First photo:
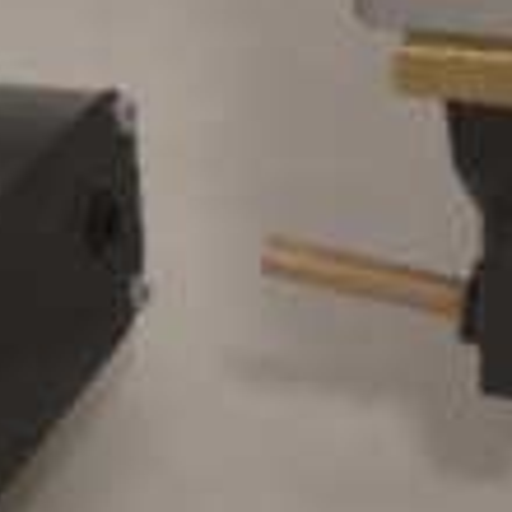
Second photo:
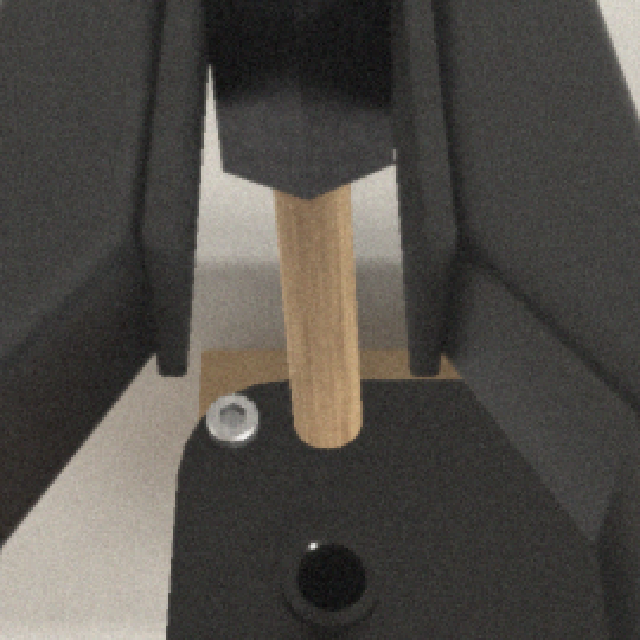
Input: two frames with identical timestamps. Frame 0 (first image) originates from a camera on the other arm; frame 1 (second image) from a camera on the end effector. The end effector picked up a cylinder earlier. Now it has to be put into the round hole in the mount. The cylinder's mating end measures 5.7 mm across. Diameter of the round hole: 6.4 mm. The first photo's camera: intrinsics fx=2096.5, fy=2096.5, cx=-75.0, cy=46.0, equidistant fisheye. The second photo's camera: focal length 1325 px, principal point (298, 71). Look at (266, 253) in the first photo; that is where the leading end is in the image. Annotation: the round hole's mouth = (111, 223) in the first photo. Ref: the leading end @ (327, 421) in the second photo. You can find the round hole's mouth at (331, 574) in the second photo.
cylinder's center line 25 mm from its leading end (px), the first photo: (436, 293)
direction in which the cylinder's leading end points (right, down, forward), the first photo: [-0.92, -0.20, 0.34]
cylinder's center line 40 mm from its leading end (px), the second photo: (299, 19)
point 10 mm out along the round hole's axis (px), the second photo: (332, 526)
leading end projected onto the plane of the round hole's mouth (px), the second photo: (324, 546)
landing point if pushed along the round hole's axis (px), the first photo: (114, 238)
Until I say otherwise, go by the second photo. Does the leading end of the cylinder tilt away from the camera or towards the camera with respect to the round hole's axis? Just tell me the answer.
towards
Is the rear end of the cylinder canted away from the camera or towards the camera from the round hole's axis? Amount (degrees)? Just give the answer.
away, 10°
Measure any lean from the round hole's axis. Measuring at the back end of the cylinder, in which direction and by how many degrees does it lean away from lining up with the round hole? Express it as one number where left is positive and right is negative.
+4°
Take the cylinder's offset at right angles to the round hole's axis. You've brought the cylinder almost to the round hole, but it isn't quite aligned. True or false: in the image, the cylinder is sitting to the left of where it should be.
True
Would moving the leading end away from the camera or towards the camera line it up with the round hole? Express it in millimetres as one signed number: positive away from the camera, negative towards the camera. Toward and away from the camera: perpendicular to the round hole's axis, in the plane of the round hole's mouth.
-2.7
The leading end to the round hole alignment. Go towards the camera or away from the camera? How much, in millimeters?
towards, 2.7 mm
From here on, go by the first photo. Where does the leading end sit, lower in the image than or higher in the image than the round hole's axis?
lower
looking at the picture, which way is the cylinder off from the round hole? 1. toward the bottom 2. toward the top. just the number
1
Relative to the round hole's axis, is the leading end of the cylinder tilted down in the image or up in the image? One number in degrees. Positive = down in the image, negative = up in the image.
-7
